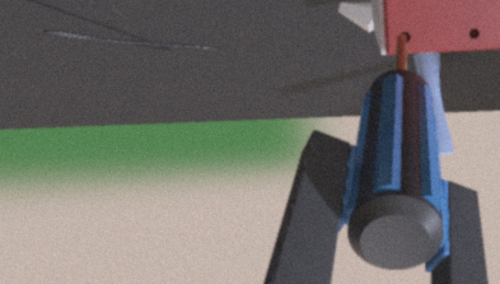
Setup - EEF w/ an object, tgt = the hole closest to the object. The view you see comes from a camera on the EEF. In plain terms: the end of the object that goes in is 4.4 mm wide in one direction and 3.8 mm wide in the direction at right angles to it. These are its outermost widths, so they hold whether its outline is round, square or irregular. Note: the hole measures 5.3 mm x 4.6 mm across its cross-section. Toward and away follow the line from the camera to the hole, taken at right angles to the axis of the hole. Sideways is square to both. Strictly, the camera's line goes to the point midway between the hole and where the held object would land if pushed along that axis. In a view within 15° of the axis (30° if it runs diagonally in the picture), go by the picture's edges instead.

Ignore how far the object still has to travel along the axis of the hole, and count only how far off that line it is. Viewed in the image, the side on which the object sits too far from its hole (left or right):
Left
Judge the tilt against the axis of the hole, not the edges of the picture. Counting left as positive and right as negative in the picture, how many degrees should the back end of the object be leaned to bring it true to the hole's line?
-8°
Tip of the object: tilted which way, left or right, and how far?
8° to the right
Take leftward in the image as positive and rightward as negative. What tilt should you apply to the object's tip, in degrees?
8°
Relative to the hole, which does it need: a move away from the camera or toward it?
away
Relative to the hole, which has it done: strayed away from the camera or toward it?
toward
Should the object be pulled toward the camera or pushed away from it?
pushed
